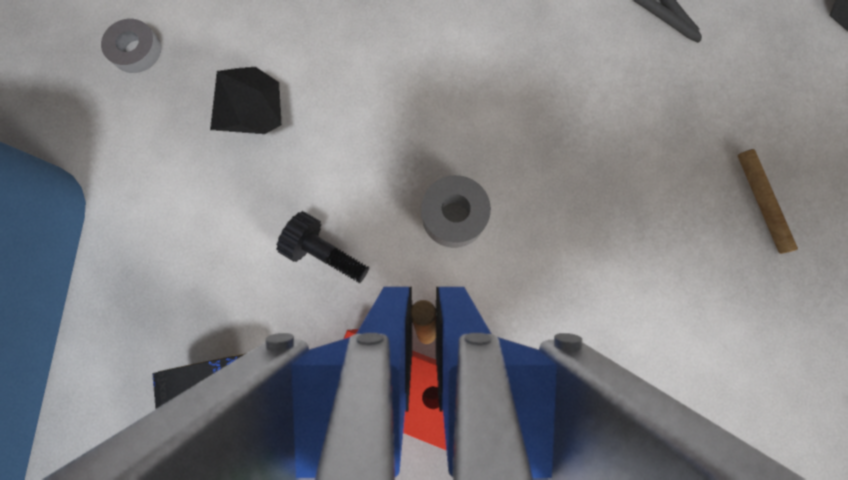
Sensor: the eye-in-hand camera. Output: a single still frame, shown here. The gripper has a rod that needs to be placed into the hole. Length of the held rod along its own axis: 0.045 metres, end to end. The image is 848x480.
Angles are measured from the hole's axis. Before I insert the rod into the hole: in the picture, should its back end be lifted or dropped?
Dropped

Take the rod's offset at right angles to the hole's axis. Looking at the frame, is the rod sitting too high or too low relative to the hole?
Too high

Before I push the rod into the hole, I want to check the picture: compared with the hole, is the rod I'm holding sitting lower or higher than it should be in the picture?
higher
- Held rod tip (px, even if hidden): (426, 334)
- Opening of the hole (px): (432, 397)
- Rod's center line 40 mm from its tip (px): (423, 315)
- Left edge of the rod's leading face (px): (418, 334)
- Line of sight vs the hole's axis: 9 degrees
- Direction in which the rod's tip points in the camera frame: [0.02, 0.32, 0.95]
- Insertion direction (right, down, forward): [0.00, 0.18, 0.98]

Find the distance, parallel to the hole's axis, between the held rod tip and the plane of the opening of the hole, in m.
Can't tell exactly from nearly end-on: probably 0.0000 to 0.0100 m. A look from the side would settle it.
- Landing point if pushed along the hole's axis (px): (426, 334)
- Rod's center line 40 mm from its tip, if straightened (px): (427, 338)
